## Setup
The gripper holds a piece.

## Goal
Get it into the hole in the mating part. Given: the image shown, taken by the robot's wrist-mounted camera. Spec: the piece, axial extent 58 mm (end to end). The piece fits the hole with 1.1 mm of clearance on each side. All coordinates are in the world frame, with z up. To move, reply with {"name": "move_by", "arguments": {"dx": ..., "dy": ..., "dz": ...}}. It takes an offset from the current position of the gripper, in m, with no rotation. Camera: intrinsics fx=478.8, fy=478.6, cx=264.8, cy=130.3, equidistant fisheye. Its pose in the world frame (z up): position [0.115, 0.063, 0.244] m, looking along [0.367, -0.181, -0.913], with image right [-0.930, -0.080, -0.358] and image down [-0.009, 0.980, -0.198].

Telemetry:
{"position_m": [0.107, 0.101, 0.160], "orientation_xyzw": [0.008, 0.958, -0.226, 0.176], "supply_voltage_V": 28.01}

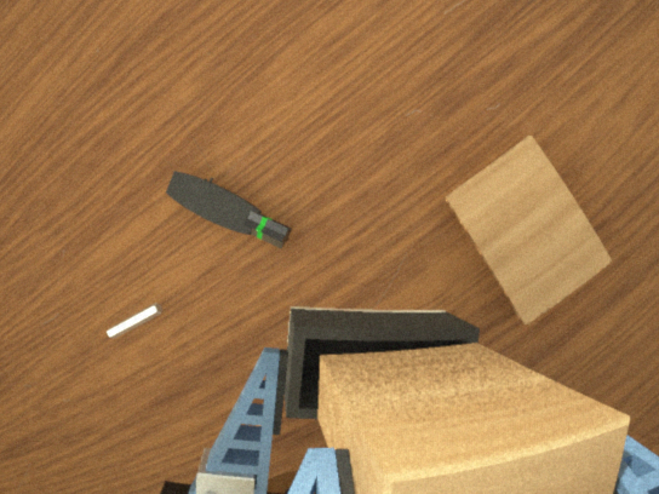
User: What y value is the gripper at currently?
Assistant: 0.101
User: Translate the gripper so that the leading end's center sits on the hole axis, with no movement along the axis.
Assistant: {"name": "move_by", "arguments": {"dx": 0.003, "dy": 0.000, "dz": 0.001}}
